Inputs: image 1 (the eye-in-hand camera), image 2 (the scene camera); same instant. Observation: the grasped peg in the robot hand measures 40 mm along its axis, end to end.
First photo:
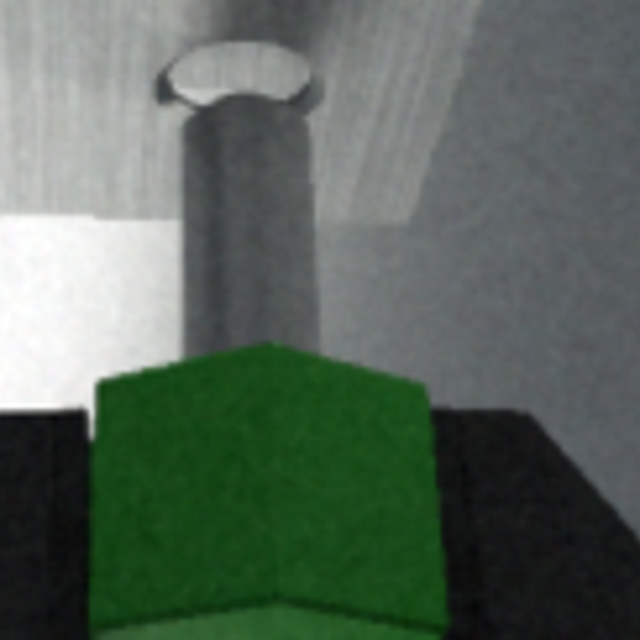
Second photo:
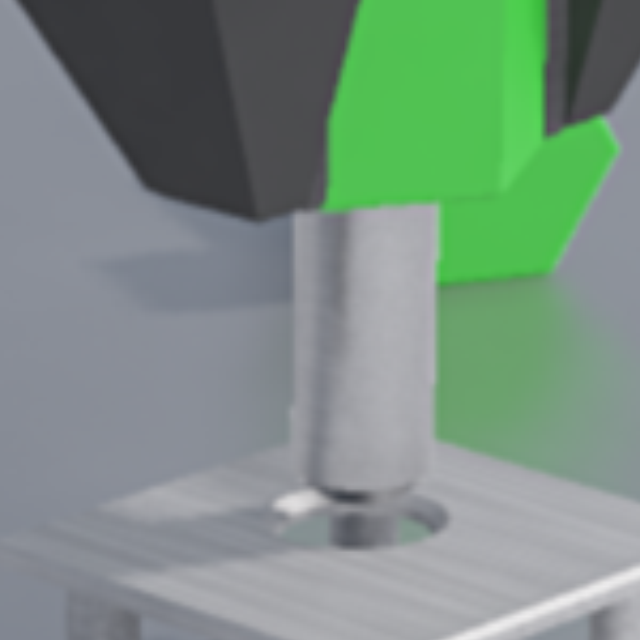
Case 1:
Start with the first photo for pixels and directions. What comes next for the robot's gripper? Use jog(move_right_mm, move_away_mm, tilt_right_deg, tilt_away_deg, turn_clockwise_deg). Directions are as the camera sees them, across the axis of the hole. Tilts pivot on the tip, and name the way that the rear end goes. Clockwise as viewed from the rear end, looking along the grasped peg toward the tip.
jog(-0.3, -0.2, 0, 0, 0)
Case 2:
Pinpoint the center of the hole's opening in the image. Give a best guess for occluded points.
(239, 89)
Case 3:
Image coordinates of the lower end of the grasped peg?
(244, 114)
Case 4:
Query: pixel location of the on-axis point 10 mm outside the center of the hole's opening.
(243, 208)
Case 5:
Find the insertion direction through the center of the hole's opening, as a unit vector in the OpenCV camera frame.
[0.00, -0.85, 0.53]
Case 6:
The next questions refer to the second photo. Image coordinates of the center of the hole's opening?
(356, 517)
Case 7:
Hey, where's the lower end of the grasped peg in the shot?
(362, 490)
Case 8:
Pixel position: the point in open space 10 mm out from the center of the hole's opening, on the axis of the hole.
(358, 380)
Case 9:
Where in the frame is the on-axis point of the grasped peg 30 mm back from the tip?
(368, 71)
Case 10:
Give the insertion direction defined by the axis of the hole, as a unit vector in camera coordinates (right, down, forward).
[-0.05, 0.97, 0.24]
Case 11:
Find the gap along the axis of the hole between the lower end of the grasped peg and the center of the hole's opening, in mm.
2.0 mm
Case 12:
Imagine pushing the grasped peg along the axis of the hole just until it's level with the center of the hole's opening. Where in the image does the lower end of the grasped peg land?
(362, 517)
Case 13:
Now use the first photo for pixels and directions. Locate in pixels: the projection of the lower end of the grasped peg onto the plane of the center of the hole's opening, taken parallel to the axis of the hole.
(243, 91)
